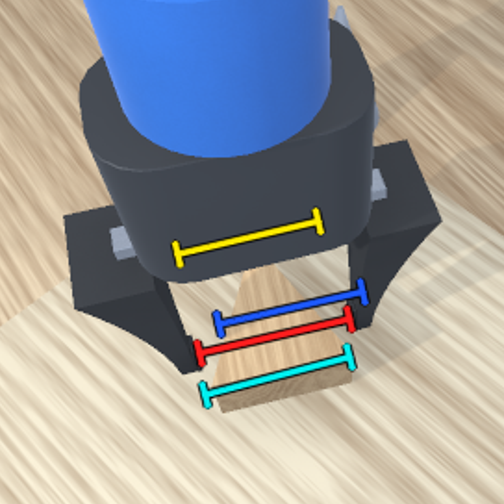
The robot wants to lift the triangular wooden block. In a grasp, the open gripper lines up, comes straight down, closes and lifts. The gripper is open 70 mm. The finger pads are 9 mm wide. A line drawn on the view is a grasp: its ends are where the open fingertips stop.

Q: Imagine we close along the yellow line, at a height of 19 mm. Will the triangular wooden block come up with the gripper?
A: No
